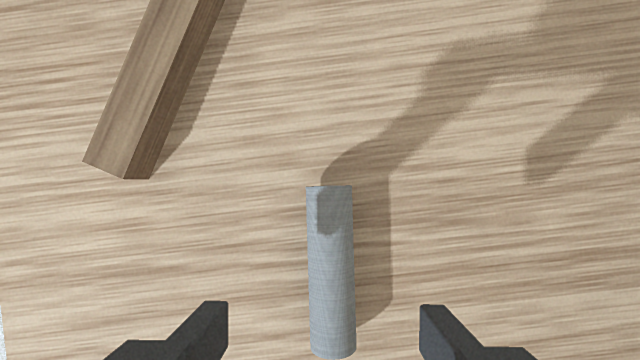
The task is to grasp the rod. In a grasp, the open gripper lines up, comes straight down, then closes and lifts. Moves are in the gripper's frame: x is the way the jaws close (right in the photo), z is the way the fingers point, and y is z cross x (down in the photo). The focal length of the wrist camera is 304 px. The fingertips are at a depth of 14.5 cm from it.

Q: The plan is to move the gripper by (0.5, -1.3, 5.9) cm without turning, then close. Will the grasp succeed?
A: Yes.
